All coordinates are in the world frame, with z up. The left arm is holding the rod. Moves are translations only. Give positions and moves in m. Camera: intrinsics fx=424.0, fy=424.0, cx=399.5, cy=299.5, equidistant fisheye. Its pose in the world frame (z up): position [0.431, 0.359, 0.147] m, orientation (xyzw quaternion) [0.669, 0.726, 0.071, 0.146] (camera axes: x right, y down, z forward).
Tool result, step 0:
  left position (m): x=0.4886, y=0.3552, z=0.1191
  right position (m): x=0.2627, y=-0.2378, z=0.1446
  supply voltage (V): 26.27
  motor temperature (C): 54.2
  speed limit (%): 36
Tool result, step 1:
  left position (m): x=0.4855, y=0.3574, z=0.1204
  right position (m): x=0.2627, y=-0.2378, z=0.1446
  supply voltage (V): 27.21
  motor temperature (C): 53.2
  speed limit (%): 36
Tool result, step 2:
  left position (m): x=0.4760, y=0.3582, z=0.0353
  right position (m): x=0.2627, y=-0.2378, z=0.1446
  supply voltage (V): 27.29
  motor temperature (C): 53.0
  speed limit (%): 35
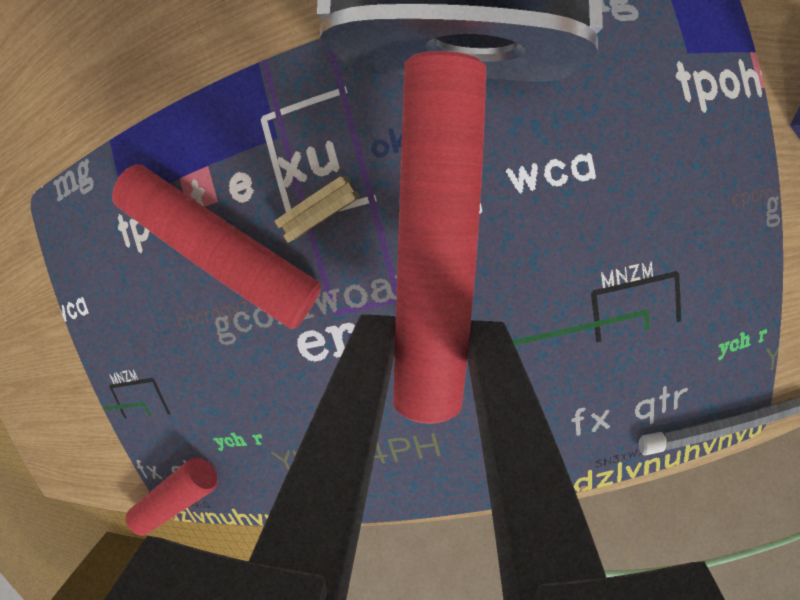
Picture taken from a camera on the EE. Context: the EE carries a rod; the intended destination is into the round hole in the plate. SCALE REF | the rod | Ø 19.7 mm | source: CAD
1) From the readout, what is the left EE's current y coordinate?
0.3582
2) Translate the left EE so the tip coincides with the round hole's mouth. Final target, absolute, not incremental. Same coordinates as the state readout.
x=0.4712, y=0.3654, z=0.0311
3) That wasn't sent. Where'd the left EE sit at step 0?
x=0.4886, y=0.3552, z=0.1191
